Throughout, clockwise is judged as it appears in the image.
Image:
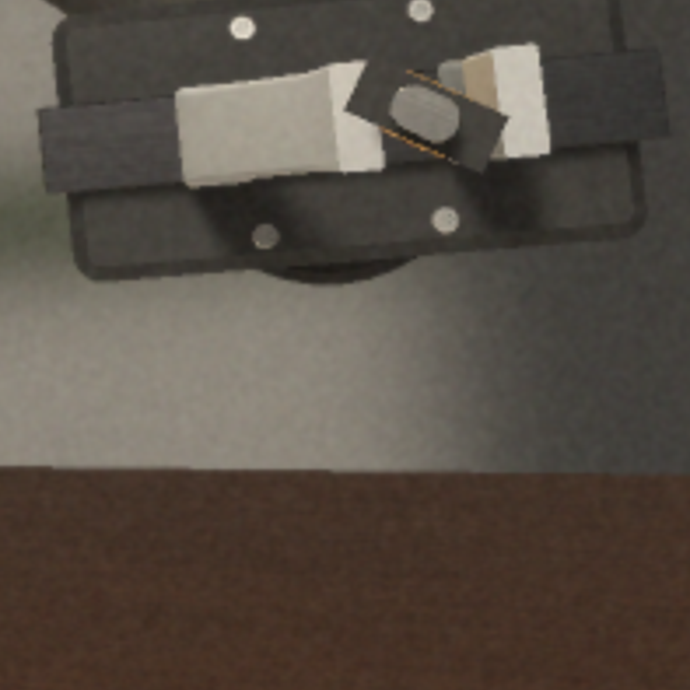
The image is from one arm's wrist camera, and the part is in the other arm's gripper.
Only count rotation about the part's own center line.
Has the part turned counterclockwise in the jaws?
no
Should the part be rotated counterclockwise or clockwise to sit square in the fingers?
counterclockwise
